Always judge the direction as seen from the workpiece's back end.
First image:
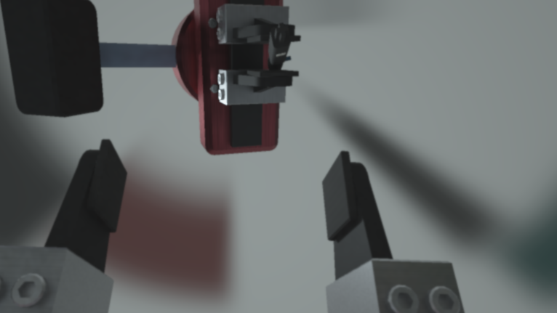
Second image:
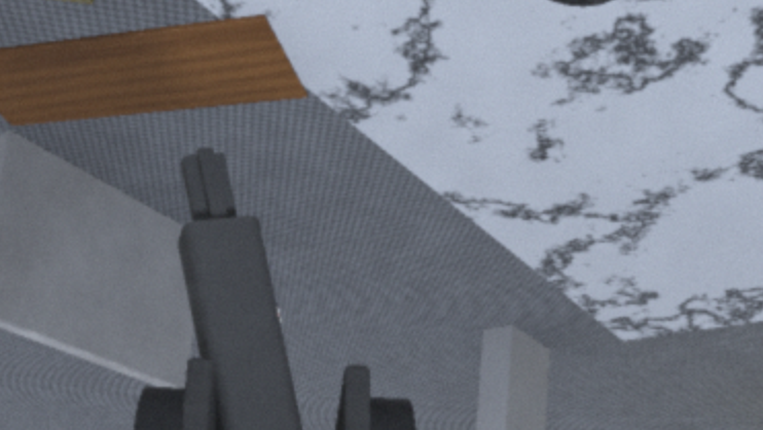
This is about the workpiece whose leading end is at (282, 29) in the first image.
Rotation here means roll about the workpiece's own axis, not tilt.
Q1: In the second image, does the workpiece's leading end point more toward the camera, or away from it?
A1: Away
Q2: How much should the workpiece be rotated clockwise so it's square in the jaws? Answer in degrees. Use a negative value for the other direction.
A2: -12.4
